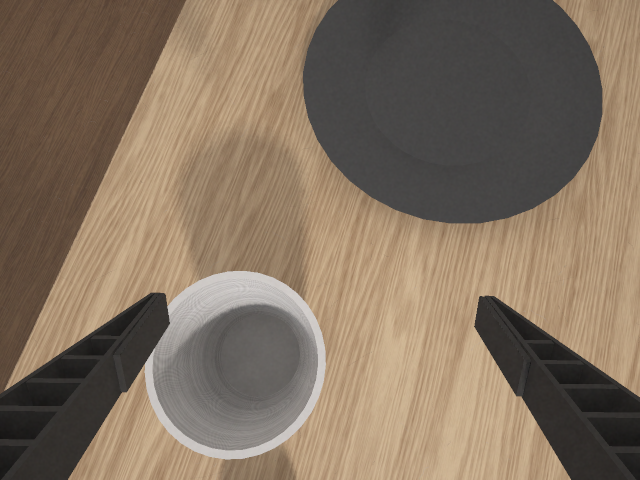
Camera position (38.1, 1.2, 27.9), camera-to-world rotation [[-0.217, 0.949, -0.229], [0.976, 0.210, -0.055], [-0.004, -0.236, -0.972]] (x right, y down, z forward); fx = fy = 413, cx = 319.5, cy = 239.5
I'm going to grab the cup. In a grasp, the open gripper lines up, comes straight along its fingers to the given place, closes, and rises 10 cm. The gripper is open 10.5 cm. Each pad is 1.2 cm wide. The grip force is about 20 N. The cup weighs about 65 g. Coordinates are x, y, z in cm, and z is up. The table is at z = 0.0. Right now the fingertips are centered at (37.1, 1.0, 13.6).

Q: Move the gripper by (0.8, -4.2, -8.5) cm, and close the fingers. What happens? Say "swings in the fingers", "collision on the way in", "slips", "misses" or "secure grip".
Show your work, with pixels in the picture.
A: Open fingertips: (146, 318) and (340, 320)
Their height above the table: 5.1 cm
Way in: clear.
The fingers overlap it by 4.3 cm from their tips.
Width at the pads: 7.9 cm
Once gripped, the pads press on it about 10° from head-on.
Weight: about 65 g
Center of mass: (251, 356)
The pads can hold that.
Answer: secure grip
